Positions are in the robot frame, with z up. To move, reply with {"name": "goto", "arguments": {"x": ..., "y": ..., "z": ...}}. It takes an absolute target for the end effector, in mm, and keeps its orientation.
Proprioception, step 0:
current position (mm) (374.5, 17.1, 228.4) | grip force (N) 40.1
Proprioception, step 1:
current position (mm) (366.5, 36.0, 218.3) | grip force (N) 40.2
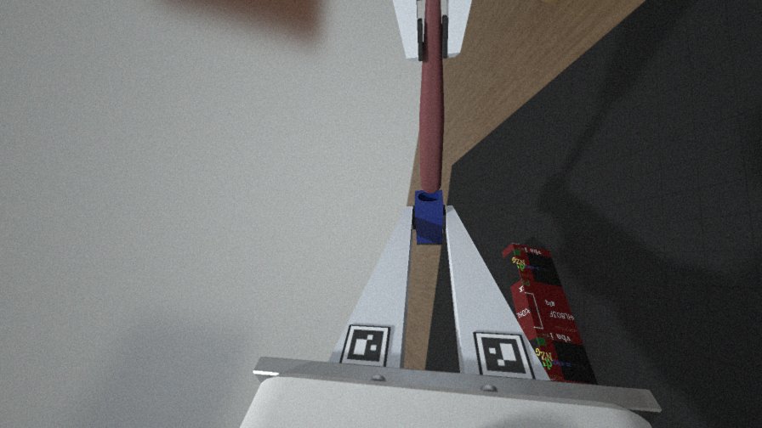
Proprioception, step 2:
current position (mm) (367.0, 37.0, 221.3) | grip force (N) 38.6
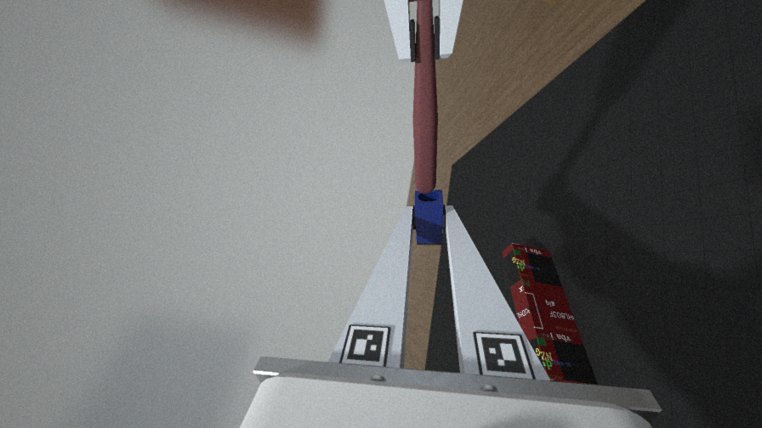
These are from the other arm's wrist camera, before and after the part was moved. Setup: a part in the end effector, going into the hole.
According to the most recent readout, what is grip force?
38.6 N
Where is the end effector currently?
(367.0, 37.0, 221.3)
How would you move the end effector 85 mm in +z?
{"name": "goto", "arguments": {"x": 367.0, "y": 37.0, "z": 306.3}}
